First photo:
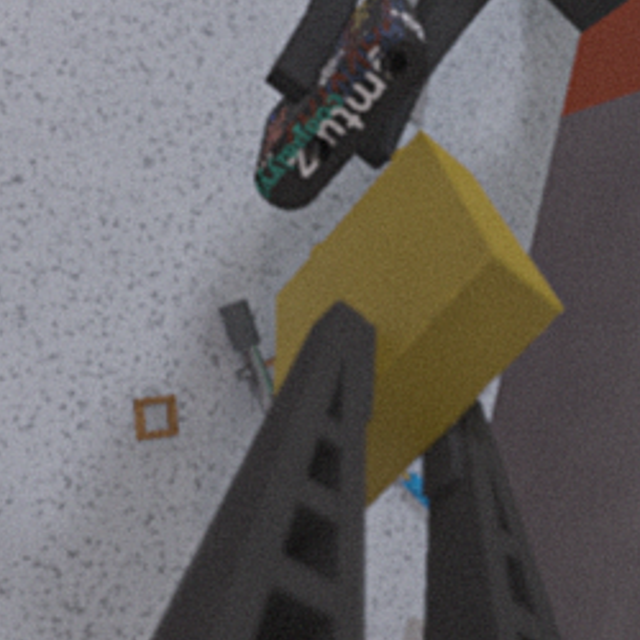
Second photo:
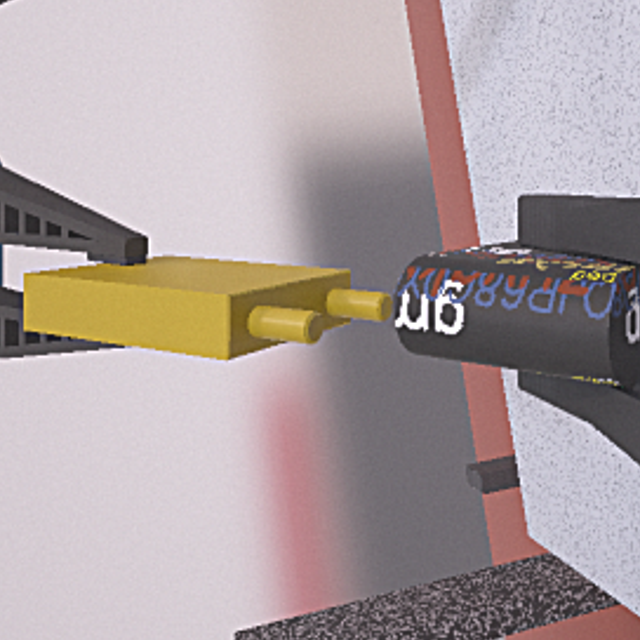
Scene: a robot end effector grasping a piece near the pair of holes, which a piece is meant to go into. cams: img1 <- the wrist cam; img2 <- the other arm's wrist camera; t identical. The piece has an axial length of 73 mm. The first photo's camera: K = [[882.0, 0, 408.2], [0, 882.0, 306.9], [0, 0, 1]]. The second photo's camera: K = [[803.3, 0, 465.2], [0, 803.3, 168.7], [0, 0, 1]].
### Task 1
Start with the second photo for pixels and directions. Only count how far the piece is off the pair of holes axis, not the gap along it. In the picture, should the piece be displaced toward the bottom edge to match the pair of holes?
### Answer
No
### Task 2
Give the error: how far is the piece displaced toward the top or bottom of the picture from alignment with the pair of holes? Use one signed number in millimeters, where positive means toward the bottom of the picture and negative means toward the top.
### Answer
+6 mm
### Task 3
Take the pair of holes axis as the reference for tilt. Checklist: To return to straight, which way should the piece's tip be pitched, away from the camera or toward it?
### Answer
The tip should be pitched 7° toward the camera.
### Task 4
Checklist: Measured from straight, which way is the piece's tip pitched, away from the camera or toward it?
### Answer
The tip is pitched 7° away from the camera.
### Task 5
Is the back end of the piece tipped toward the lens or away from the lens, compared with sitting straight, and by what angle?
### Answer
Toward the lens, 7°
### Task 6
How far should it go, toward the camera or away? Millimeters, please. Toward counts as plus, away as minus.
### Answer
+9 mm
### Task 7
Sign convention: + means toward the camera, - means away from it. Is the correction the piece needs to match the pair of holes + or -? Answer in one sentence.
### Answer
The correction is +.
